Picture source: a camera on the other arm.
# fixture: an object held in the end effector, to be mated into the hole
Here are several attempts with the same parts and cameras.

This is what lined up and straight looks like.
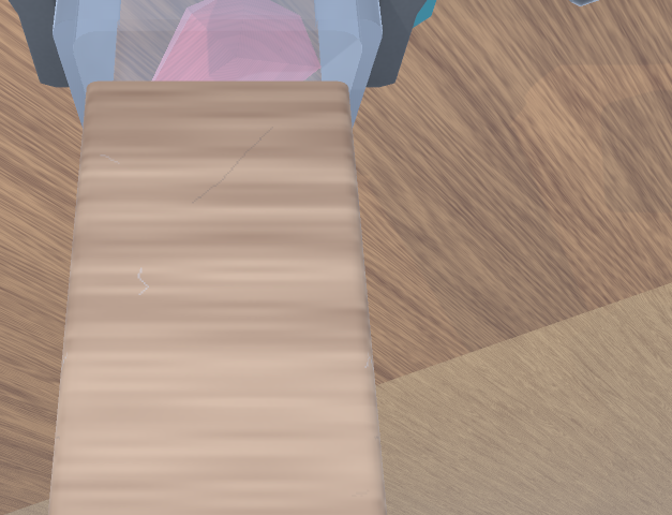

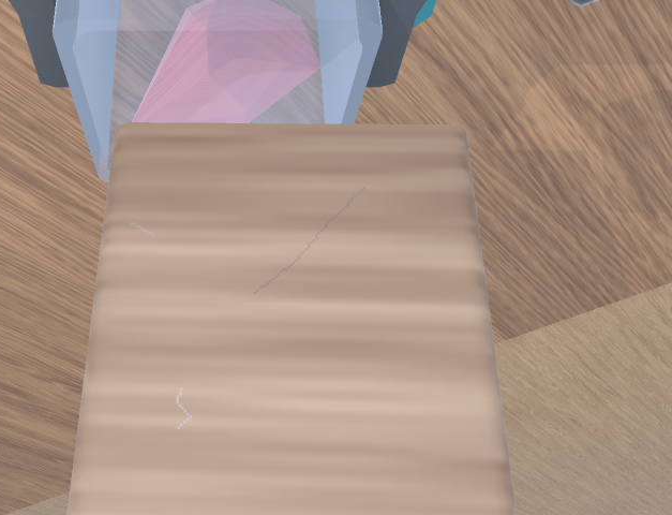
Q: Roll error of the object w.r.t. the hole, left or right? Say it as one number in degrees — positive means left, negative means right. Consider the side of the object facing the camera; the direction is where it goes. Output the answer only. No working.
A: 3
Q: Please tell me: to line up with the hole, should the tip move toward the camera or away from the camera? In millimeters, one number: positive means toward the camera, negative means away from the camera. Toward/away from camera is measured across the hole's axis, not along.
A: -19.5
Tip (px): (281, 209)
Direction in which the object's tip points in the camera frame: [0.04, -0.91, 0.41]

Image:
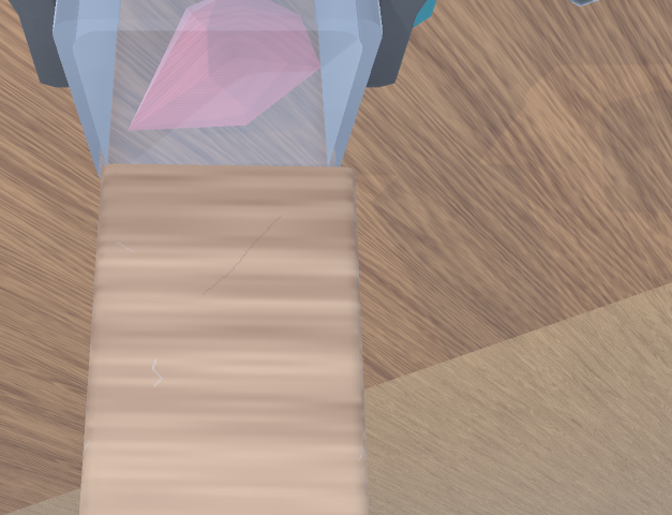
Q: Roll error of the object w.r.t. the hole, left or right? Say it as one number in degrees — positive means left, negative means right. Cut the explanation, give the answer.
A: 0
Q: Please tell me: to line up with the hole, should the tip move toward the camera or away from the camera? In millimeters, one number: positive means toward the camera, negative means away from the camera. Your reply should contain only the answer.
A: 8.0
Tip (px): (226, 208)
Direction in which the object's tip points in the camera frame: [0.02, -0.96, 0.27]

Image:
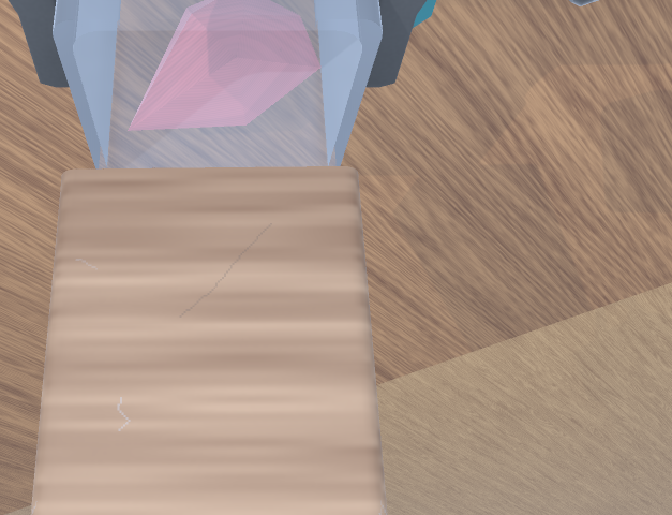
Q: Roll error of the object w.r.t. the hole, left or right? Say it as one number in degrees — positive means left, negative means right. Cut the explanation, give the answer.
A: 1
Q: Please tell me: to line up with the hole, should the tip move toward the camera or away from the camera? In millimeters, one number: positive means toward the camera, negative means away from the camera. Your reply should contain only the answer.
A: -5.5
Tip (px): (212, 228)
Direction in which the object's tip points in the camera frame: [0.00, -0.93, 0.36]

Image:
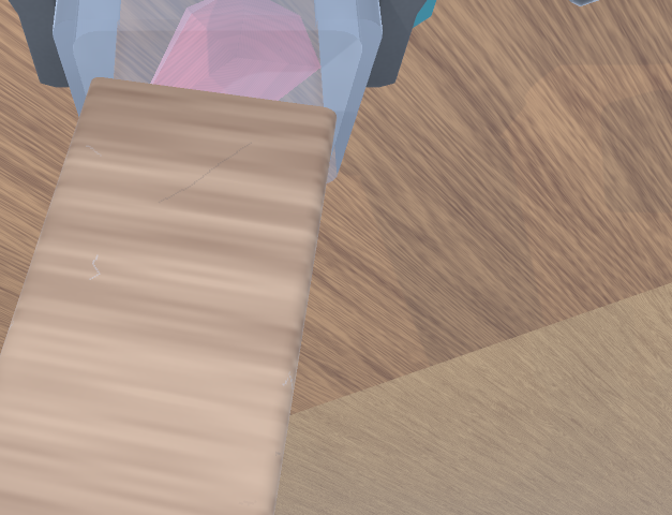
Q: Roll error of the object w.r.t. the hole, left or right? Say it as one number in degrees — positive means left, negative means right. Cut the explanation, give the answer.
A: 3
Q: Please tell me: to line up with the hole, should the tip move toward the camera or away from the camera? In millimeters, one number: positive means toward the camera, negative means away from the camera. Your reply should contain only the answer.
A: 4.4
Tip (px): (216, 159)
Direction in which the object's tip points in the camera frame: [0.20, -0.90, 0.38]

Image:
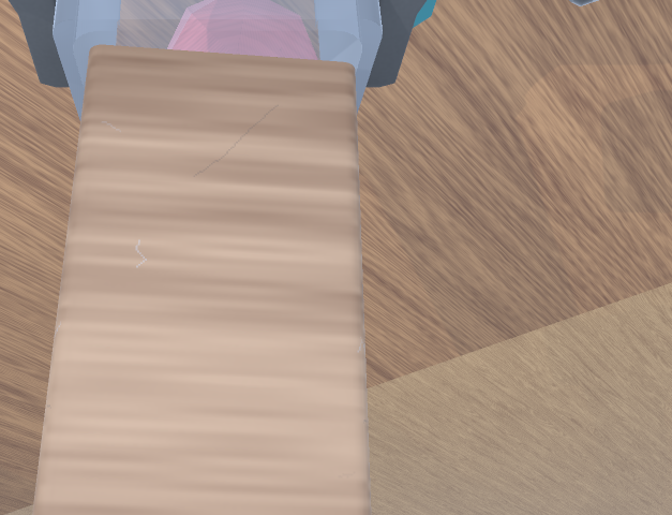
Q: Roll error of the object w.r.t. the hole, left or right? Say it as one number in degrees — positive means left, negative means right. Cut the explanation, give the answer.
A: -4
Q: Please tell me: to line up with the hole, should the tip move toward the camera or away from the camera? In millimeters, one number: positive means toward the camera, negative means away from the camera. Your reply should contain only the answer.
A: -3.2
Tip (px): (215, 124)
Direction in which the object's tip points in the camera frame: [0.04, -0.94, 0.34]

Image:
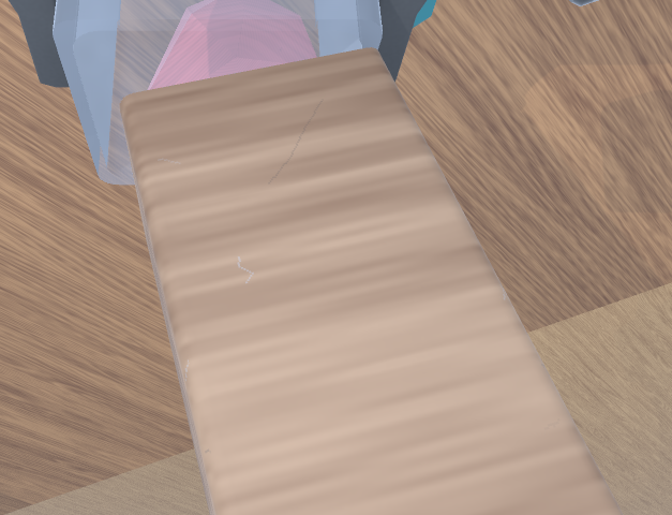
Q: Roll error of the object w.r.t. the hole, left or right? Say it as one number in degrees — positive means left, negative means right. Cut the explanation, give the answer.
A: 0
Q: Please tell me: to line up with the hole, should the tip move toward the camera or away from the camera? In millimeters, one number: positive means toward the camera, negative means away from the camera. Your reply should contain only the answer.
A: -2.9
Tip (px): (249, 157)
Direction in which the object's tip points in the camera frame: [-0.24, -0.83, 0.50]

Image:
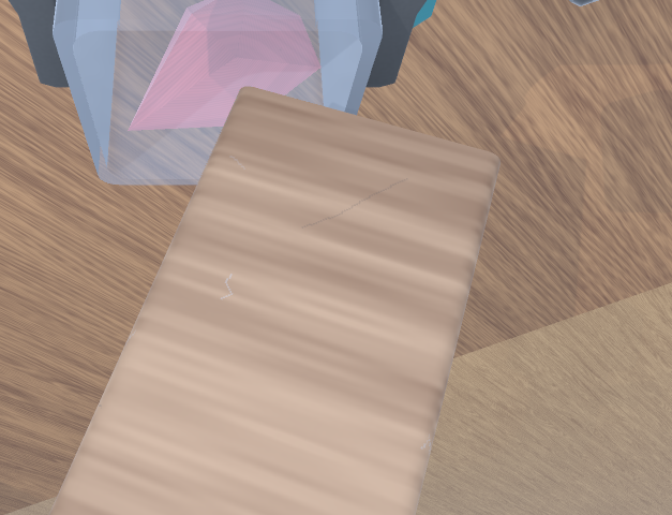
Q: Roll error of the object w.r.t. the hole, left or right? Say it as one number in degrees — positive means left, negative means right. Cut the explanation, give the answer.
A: 3
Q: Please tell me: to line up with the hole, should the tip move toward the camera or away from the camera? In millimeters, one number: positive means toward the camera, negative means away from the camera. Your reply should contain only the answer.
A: 2.9
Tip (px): (348, 188)
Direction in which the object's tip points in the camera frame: [0.35, -0.85, 0.39]
